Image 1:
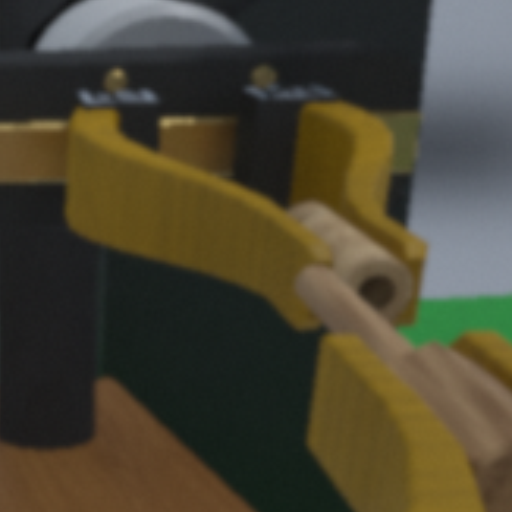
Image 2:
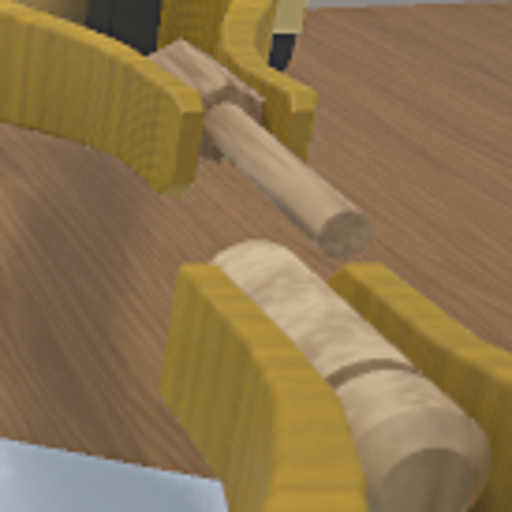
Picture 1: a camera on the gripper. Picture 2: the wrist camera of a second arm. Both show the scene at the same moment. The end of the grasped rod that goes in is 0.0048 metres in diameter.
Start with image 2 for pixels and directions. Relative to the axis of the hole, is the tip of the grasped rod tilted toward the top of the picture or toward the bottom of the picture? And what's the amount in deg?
1° down
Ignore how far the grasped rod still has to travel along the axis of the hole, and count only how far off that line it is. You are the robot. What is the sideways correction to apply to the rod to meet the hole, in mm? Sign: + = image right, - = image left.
-10 mm
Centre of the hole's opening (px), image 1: (376, 293)
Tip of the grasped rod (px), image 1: (314, 283)
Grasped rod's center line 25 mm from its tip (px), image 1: (375, 344)
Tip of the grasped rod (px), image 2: (345, 235)
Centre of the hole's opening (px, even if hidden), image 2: (247, 290)
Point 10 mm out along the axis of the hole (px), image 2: (213, 253)
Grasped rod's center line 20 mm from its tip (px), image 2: (275, 171)
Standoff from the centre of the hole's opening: 6 mm
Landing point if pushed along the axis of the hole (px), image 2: (372, 257)
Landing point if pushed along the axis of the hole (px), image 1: (301, 270)
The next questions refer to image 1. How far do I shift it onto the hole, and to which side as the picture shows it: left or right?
10 mm to the right
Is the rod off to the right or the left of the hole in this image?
The left
